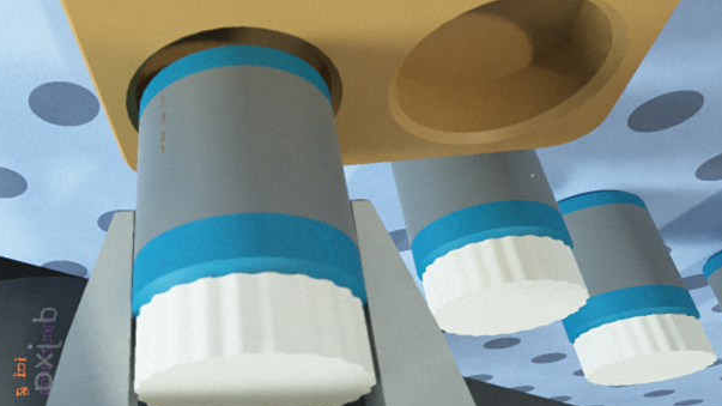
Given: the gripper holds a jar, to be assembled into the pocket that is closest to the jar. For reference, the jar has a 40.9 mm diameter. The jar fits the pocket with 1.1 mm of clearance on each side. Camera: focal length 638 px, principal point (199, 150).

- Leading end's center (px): (234, 105)
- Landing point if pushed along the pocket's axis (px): (234, 105)
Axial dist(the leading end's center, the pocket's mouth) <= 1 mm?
Yes
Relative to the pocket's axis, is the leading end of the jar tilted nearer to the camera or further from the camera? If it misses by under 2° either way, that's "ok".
ok
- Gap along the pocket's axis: 0.2 mm
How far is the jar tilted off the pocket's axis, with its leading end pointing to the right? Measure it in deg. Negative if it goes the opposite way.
0
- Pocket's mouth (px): (233, 105)
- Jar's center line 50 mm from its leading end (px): (250, 329)
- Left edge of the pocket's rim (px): (136, 113)
